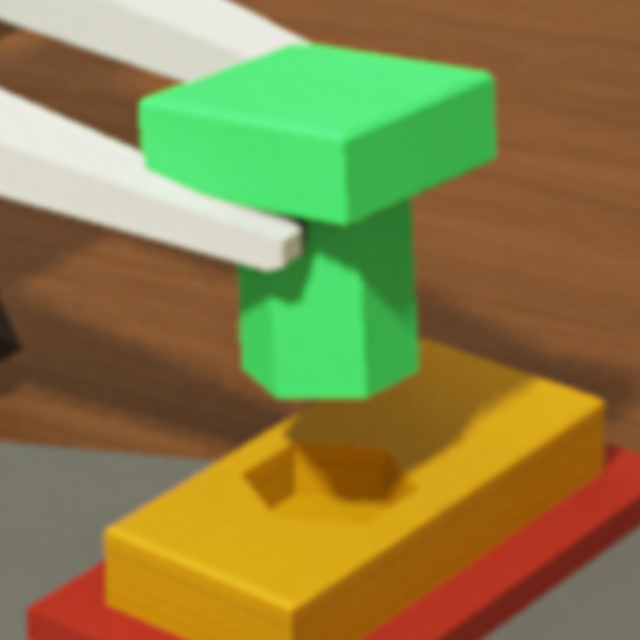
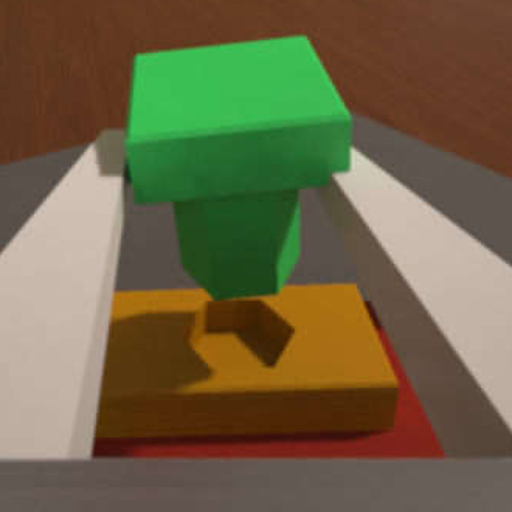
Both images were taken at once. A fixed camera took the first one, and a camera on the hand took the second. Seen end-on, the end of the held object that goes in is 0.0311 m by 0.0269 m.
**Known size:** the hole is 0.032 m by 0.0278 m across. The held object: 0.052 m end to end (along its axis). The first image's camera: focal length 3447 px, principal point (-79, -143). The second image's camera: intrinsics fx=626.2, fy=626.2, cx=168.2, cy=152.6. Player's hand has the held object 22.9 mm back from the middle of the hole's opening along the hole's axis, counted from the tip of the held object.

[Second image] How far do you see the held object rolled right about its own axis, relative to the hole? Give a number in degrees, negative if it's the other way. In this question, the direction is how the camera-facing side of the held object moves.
0.5

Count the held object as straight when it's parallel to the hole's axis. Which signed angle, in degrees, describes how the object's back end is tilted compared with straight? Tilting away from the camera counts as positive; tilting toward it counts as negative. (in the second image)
-6.4°

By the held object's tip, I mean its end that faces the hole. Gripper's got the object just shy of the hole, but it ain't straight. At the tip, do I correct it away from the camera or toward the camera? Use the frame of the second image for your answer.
Toward

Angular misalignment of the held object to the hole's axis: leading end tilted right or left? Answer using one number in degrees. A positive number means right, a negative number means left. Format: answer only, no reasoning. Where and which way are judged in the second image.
3.3

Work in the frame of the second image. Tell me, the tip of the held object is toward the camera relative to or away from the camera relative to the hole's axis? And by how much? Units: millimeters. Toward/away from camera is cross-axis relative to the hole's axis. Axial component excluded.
away, 0.7 mm
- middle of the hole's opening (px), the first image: (330, 481)
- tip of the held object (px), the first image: (330, 369)
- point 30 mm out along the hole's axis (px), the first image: (329, 331)
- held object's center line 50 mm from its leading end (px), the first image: (316, 98)
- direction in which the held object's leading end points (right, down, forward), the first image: [0.07, 0.98, 0.21]
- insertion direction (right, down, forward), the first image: [0.04, 0.95, 0.32]
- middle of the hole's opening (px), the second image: (237, 331)
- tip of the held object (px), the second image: (240, 261)
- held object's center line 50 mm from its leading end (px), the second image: (227, 89)
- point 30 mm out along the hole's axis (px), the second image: (237, 240)
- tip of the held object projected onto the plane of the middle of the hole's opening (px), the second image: (240, 330)
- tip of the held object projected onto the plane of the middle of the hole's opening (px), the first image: (330, 483)

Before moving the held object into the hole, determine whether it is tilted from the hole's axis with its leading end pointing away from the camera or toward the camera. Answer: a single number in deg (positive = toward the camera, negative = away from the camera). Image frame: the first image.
6.8

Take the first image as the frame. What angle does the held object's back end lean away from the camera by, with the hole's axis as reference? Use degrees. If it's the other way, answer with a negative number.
6.8
